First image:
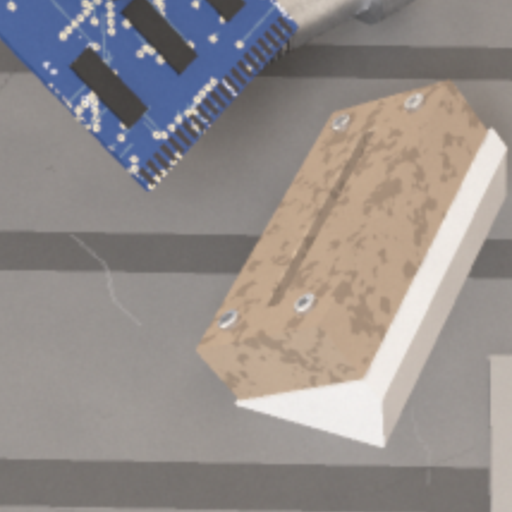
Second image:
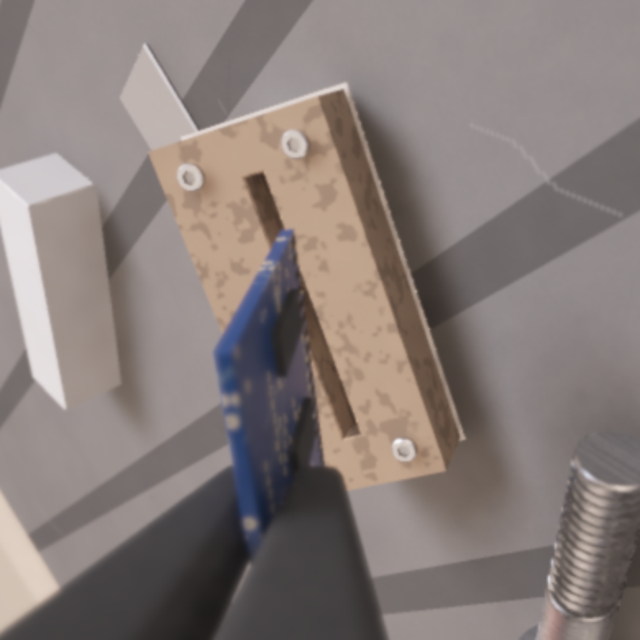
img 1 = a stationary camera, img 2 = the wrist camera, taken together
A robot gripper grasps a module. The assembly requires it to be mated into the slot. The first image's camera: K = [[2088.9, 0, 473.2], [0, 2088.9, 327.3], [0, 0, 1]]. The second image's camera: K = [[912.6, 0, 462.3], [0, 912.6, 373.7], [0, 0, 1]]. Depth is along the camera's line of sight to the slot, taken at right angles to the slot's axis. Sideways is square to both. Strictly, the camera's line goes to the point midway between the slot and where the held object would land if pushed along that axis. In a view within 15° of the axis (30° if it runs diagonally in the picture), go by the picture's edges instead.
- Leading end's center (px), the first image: (225, 107)
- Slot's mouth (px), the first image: (322, 214)
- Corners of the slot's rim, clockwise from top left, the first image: (362, 132), (375, 128), (278, 303), (264, 306)
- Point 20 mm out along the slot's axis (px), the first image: (256, 132)
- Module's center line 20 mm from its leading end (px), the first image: (146, 22)
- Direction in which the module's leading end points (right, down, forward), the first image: [0.64, 0.70, 0.33]
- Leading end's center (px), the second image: (309, 386)
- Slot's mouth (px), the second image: (305, 312)
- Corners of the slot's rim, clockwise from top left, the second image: (244, 178), (263, 172), (361, 435), (343, 439)
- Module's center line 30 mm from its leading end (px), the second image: (277, 502)
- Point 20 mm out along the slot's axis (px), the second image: (257, 356)
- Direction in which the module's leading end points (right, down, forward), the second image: [-0.04, -0.39, 0.92]
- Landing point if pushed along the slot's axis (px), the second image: (357, 329)
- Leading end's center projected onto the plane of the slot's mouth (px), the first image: (302, 203)

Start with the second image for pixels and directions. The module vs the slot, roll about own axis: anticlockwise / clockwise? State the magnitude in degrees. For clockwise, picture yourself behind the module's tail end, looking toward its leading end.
Clockwise, 14 degrees

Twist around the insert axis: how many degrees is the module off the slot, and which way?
14°, clockwise

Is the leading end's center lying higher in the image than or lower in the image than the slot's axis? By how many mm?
Lower, 2.4 mm

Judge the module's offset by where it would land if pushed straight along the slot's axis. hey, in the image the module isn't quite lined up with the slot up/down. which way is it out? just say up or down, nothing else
down

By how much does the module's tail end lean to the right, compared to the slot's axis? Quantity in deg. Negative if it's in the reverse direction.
12

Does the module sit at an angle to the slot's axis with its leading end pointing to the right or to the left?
Left

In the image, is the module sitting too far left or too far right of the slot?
Right

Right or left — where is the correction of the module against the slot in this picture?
Left

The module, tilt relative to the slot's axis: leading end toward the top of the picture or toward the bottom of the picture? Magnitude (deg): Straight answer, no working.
Up, 1 degree

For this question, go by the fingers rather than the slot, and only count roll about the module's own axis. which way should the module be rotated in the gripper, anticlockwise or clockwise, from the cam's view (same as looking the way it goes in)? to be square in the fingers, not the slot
clockwise

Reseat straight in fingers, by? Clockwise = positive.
+3°
